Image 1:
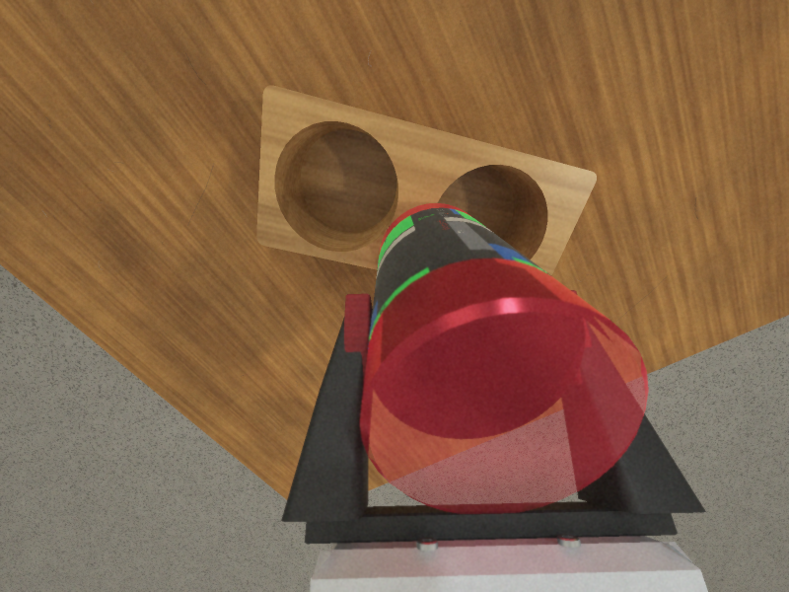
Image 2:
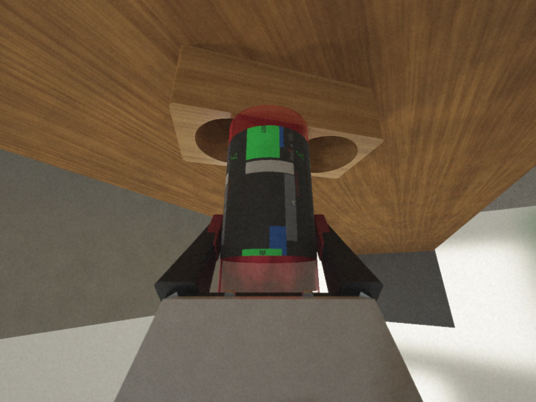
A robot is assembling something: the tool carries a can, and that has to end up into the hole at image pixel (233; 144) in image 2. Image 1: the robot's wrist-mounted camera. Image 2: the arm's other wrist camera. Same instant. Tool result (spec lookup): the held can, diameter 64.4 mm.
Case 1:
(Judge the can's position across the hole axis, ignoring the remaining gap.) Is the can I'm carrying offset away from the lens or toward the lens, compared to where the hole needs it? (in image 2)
It's offset toward the lens.
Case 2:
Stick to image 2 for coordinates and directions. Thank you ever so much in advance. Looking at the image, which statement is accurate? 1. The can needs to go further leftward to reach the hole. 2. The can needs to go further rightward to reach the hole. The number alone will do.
1
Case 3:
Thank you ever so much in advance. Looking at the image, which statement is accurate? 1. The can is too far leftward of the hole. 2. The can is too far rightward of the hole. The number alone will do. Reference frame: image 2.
2
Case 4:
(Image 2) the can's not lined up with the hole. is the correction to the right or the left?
to the left
